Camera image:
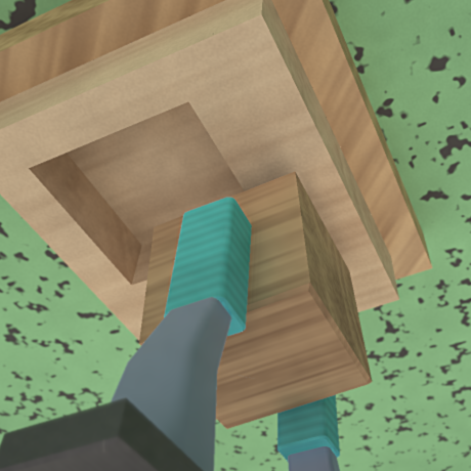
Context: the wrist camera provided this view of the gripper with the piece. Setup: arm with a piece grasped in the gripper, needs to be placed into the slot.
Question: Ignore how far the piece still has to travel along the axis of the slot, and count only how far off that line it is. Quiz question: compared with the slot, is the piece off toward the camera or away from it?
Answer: Away from it

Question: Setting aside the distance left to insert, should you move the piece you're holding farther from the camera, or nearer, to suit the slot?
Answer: Nearer

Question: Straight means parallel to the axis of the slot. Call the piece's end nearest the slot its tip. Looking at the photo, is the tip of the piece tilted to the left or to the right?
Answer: To the left.

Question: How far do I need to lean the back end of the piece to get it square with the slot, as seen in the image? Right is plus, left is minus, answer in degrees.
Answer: -4°

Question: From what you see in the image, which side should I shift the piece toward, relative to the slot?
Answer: The left

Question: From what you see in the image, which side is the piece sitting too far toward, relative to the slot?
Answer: The right

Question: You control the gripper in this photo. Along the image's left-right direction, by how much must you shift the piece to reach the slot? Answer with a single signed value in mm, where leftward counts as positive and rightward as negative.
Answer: +28.3 mm
